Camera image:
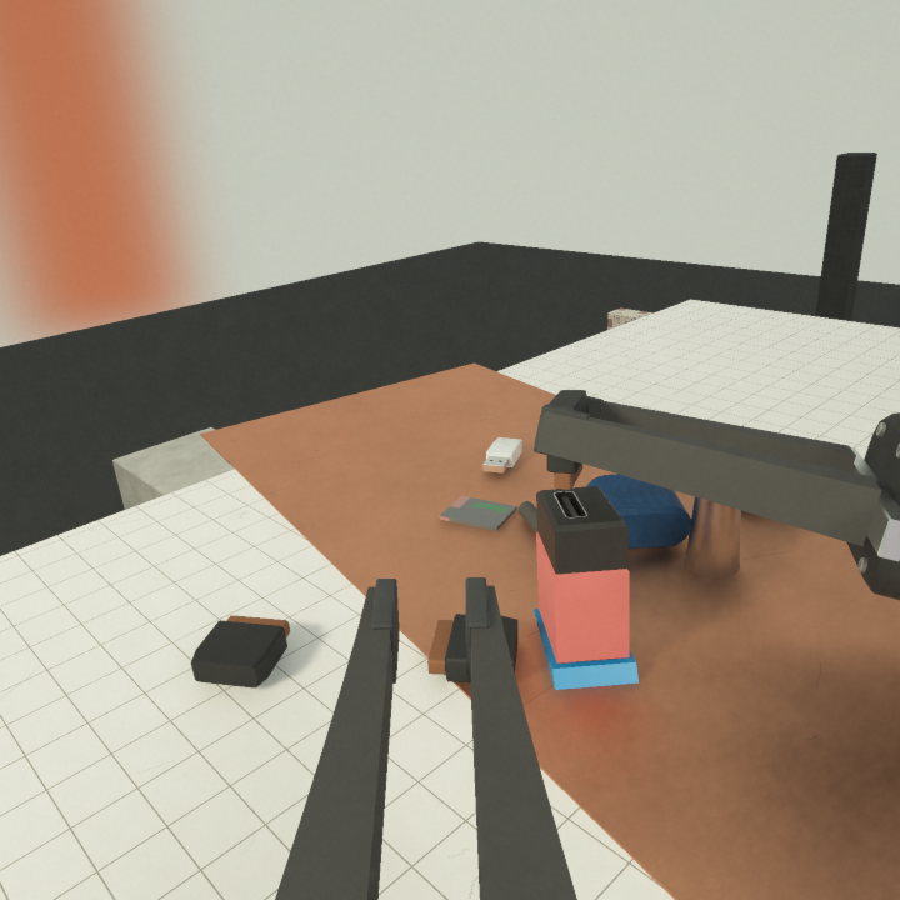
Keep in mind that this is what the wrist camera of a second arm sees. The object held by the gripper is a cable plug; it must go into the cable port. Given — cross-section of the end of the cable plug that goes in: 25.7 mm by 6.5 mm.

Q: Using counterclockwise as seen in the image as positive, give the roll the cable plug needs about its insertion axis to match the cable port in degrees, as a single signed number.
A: 22

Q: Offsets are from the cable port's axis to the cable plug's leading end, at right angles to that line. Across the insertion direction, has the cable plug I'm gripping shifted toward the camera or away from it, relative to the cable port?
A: It has shifted away from the camera.
